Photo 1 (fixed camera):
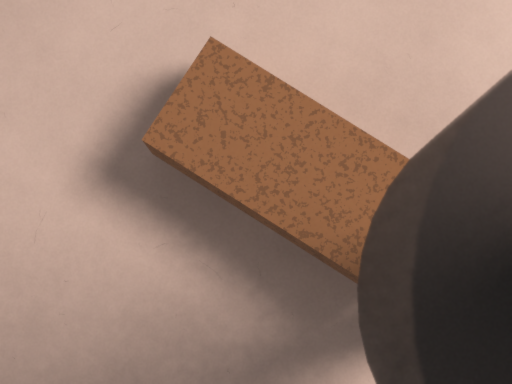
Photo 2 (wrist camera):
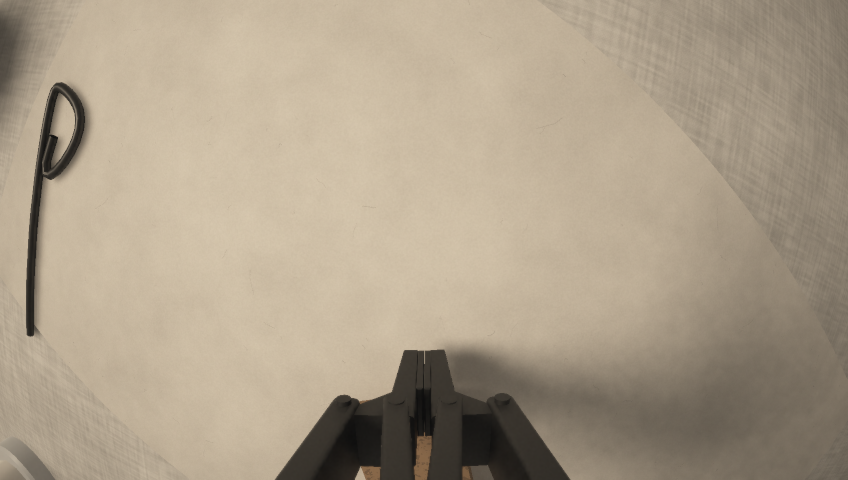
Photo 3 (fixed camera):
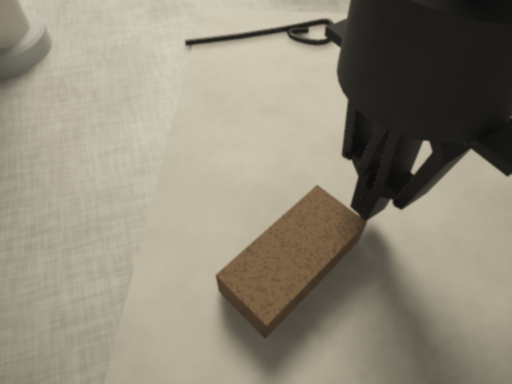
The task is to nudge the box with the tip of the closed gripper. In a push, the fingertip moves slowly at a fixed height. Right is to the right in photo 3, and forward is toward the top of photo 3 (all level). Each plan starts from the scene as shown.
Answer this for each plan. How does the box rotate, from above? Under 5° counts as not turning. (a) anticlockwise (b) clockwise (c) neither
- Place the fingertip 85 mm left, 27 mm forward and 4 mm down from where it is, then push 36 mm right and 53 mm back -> b
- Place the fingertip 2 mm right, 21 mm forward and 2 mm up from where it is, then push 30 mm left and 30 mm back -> c
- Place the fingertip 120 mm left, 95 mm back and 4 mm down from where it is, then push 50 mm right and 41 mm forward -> c
